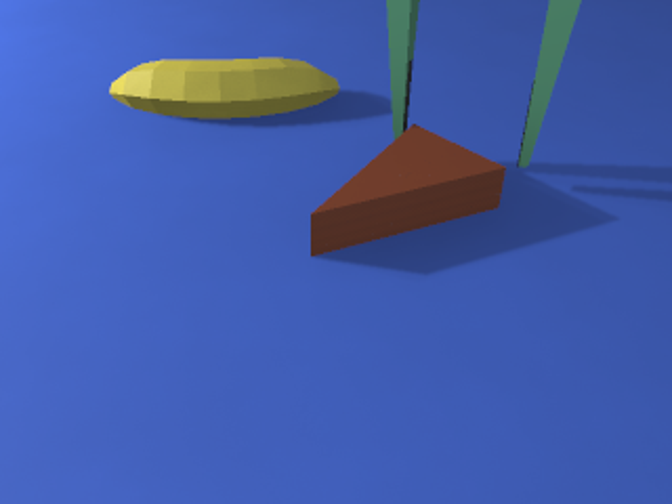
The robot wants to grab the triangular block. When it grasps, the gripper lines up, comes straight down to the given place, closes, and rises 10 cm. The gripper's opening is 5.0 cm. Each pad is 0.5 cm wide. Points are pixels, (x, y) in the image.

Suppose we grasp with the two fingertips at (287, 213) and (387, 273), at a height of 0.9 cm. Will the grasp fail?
No.
